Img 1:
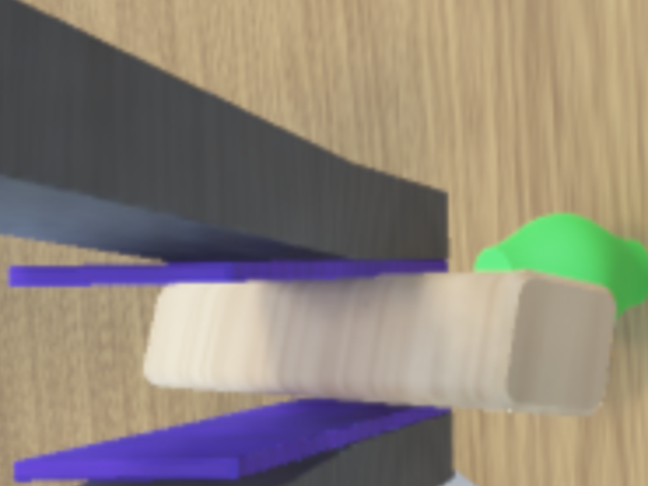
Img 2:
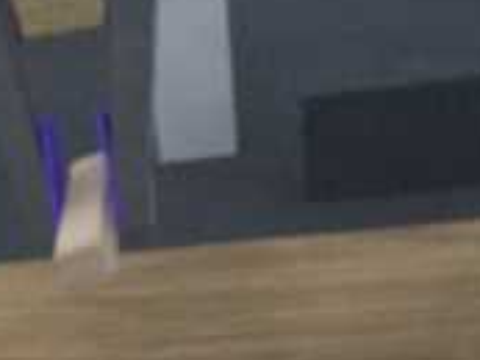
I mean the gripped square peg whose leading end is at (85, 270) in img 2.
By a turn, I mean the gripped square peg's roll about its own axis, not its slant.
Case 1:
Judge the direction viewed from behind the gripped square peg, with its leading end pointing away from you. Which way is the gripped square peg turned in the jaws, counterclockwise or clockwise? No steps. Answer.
clockwise

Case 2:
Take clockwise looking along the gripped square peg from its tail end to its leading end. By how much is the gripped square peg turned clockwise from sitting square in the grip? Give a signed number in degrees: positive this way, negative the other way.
+12
